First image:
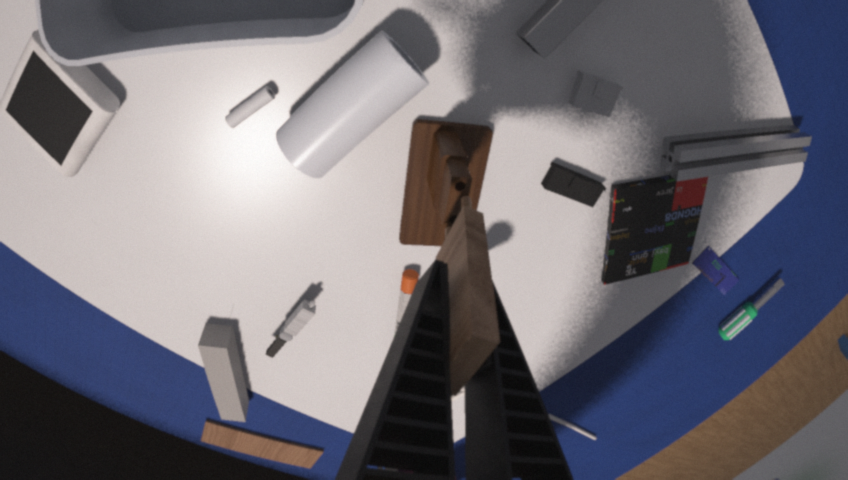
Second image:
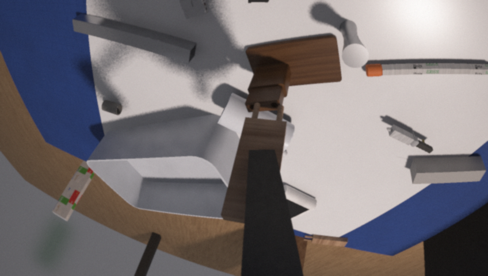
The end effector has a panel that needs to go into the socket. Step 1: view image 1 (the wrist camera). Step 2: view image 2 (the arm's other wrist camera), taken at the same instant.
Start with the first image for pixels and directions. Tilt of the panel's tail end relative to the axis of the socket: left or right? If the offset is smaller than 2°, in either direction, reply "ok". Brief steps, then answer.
Tip at (457, 214)
50 mm back along its center line: (460, 291)
If it were straight, that would be at (481, 293)
The difference has a component of 19.0 px left
At about 2.95 px/mm, that's 19.0 / 2.95 = 6.4 mm
Its tail end leans asin(6.4 / 50) = 7° that way, so its tip points right
So: Left
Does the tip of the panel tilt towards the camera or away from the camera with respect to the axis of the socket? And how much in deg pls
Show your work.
If it were straight, the panel would be seen about 34° from end-on
It's seen about 31° from end-on
Its tail end leans 34 - 31 = 3° towards the camera, so its tip points away from the camera
So: Away, 3°
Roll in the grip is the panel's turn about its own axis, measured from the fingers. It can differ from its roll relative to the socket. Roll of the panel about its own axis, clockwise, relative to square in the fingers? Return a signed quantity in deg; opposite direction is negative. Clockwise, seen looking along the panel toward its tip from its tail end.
-3
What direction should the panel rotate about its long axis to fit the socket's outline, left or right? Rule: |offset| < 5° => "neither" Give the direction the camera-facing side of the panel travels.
Left
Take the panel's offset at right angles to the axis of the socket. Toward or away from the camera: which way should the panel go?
Toward the camera
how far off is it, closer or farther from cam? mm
farther, 5.1 mm
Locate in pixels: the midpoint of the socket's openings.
(457, 203)
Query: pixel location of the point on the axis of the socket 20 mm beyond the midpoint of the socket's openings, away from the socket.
(465, 230)
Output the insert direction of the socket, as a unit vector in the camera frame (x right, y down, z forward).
[-0.10, -0.59, 0.80]
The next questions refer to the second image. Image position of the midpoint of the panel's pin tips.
(269, 105)
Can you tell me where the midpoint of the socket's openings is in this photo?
(263, 106)
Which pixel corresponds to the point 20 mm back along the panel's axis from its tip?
(265, 127)
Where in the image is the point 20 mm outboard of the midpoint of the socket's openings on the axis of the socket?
(257, 125)
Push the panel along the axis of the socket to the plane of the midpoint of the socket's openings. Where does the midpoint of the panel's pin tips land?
(269, 104)
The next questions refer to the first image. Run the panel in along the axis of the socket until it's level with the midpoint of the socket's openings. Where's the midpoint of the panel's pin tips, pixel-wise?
(457, 214)
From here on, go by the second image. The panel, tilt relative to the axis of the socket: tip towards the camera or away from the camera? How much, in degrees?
Towards, 7°
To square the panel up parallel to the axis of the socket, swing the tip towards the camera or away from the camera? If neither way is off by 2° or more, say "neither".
Away
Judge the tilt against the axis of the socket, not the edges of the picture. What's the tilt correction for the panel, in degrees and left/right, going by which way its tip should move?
4° right
